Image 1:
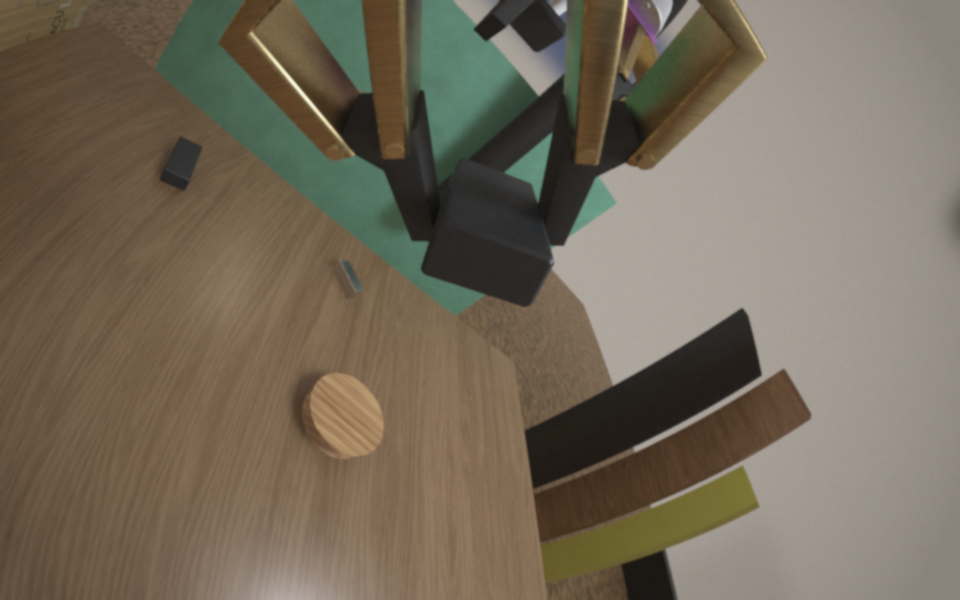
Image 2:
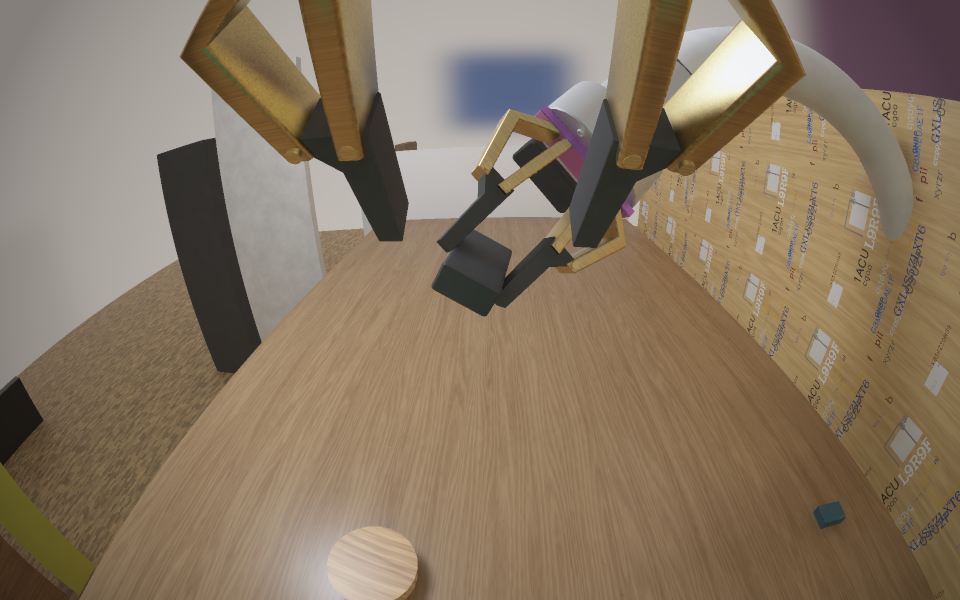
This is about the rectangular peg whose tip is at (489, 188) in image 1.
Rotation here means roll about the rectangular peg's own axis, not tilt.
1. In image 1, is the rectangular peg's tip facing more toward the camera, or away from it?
away
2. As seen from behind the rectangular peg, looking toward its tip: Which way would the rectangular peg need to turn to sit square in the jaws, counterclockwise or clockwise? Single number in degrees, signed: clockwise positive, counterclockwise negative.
-19
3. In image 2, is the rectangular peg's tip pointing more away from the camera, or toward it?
toward
